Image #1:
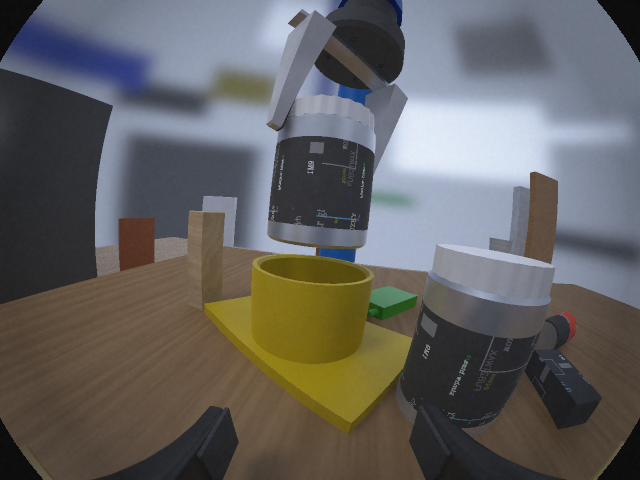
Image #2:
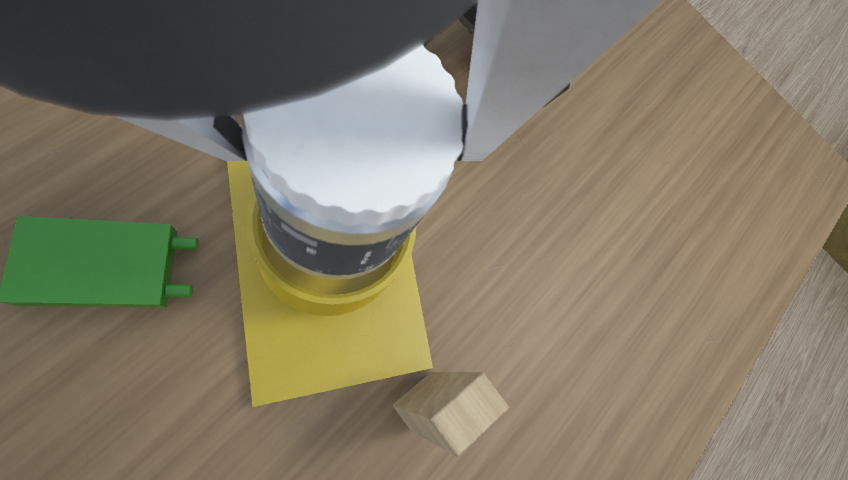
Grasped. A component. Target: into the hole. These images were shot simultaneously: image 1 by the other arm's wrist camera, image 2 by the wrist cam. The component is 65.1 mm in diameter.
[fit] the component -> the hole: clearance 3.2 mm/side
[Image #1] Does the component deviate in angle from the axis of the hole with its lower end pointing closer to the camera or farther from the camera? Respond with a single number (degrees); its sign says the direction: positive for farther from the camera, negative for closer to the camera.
1
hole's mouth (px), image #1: (313, 266)
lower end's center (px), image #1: (316, 240)
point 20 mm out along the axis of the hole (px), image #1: (316, 236)
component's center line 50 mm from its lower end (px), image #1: (323, 165)
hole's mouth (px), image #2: (335, 220)
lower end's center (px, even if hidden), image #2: (337, 209)
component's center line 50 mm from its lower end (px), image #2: (348, 162)
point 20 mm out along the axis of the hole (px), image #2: (337, 207)
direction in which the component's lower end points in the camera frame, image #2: [-0.26, 0.27, 0.93]
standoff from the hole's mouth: 17 mm
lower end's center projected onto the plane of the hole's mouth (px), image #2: (335, 220)
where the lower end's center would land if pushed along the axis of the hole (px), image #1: (313, 266)
